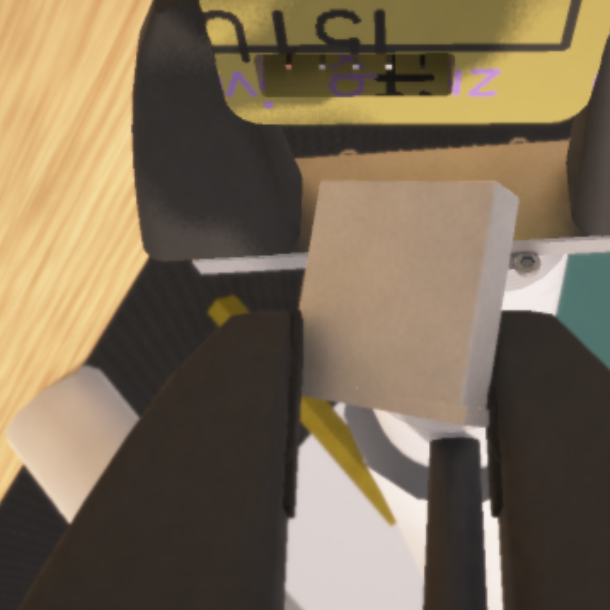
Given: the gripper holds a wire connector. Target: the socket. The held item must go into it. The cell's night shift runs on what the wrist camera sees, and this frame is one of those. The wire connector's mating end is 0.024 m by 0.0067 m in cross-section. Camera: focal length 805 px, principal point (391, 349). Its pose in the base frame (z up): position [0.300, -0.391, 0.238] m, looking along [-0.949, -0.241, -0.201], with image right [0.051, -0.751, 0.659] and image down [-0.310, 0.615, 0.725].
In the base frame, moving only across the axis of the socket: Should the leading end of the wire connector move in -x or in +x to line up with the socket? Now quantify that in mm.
+x, 1.2 mm
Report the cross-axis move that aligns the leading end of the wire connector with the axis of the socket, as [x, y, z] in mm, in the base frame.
[1.2, 5.5, -5.0]
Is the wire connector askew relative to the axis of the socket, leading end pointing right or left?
right
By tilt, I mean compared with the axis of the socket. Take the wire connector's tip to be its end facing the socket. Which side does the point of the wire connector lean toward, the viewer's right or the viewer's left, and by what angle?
The viewer's right, 9°
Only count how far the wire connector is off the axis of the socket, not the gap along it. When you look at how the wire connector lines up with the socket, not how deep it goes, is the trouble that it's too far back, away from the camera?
Yes
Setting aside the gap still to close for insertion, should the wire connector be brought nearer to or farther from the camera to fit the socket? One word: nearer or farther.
nearer
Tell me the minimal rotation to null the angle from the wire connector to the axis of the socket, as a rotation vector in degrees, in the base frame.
[9, 17, -16]
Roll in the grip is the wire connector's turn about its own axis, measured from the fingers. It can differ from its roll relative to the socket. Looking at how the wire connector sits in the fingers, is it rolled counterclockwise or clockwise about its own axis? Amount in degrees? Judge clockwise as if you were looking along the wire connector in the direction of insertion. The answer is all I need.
counterclockwise, 32°
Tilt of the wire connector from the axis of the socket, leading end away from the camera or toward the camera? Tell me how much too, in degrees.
toward, 23°
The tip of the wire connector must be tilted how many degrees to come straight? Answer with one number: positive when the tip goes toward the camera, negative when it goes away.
-23°
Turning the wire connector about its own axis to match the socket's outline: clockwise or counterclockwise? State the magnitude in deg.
clockwise, 30°
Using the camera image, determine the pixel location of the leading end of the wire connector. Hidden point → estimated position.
(416, 188)
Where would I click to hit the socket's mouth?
(355, 75)
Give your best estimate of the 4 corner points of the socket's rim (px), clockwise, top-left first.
(252, 54), (455, 53), (451, 96), (261, 97)
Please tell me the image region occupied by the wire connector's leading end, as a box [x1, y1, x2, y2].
[318, 179, 521, 197]
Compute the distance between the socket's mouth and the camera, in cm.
10.6 cm
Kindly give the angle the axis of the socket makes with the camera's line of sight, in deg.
45°
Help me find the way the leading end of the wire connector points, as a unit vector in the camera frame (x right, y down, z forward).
[0.16, -0.99, 0.04]
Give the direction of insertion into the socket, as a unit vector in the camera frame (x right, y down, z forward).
[0.00, -0.90, 0.44]
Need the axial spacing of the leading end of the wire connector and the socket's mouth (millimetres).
16.1 mm
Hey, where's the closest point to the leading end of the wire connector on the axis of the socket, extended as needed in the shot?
(353, 179)
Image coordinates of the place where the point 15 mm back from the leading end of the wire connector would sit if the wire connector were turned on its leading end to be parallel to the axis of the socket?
(418, 299)
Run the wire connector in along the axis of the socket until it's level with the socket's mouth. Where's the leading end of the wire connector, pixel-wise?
(414, 84)
